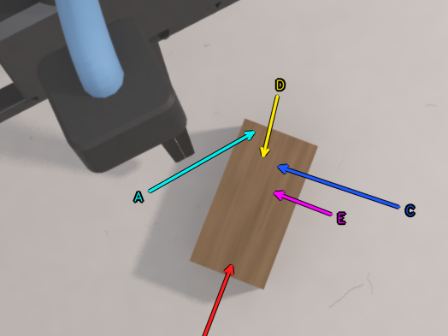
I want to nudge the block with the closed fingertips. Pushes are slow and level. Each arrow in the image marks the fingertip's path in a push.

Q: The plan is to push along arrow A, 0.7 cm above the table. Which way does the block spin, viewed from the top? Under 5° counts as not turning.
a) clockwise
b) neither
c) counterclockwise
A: a
